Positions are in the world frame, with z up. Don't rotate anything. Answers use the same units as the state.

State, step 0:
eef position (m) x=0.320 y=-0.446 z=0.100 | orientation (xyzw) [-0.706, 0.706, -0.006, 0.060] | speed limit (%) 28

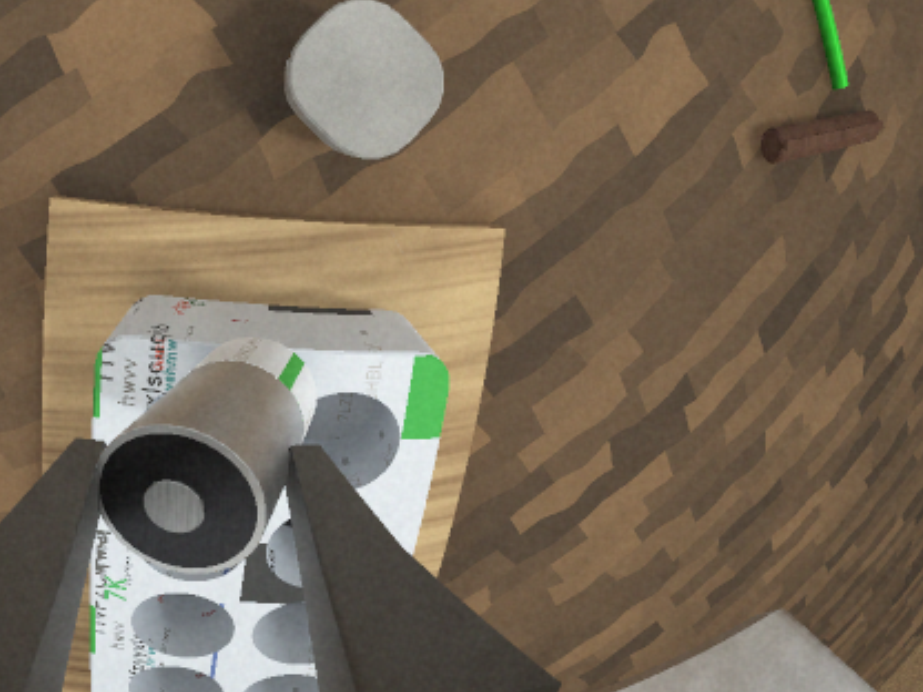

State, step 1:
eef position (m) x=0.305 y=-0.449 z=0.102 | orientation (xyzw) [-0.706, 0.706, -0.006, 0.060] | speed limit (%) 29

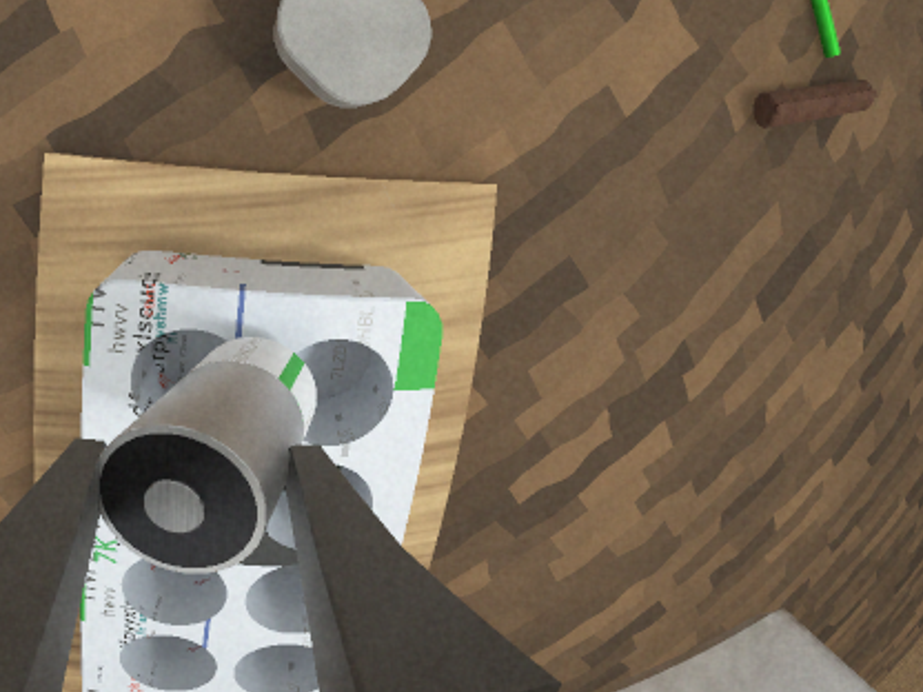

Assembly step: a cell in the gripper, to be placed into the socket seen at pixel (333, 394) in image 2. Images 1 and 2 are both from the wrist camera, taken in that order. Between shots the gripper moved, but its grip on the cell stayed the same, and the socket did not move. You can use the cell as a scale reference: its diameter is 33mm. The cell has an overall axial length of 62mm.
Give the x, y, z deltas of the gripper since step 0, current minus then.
x=-0.015 y=-0.003 z=0.002
